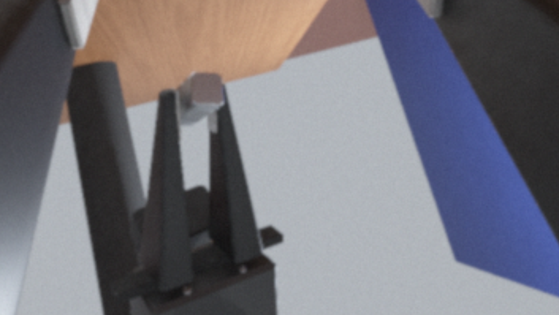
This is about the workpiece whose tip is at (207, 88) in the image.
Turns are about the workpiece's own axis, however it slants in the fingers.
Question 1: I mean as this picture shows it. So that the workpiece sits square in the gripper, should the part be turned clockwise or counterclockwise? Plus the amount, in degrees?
12° counterclockwise
